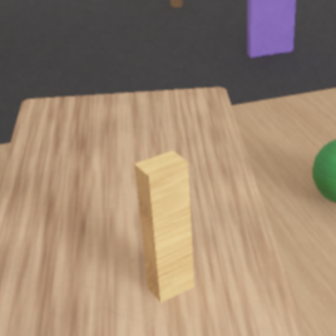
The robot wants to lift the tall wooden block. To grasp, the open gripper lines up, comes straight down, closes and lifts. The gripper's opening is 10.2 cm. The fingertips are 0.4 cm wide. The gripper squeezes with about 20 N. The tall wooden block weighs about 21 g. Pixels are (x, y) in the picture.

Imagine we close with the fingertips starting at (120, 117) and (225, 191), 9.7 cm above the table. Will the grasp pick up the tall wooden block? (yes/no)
no
